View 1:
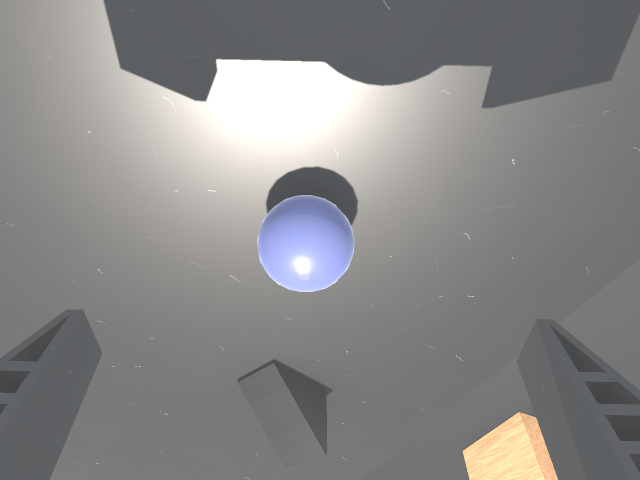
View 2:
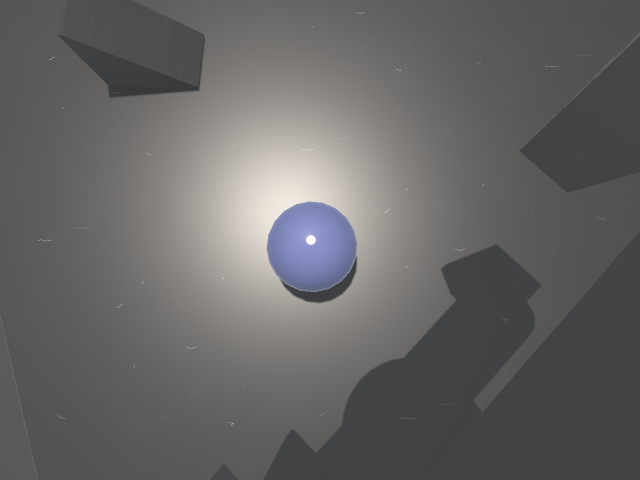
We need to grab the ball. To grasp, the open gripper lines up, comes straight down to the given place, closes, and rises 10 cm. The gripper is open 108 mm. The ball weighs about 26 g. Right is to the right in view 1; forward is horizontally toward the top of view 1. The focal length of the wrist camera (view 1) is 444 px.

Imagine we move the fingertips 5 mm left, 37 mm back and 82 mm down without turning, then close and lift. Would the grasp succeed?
Yes

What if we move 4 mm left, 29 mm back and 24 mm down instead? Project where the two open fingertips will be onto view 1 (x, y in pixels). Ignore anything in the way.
(140, 333) and (464, 339)

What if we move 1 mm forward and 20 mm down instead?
(121, 274) and (501, 282)

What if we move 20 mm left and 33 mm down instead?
(73, 248) and (424, 255)

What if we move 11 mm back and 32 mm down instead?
(144, 277) and (480, 284)

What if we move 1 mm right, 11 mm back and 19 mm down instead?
(135, 306) and (495, 314)

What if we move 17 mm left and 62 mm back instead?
(101, 454) and (422, 459)

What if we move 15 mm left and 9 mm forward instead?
(19, 306) and (475, 316)
